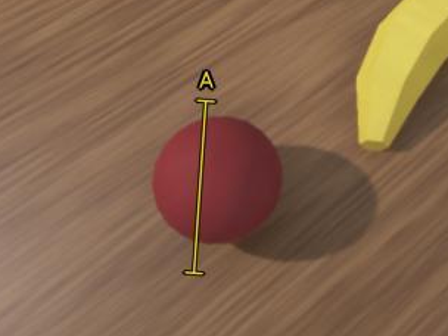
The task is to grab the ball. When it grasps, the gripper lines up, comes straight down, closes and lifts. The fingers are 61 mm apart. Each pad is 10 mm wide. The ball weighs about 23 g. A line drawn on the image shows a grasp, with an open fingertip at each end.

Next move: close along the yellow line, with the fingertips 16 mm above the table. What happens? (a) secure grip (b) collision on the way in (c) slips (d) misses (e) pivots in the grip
a
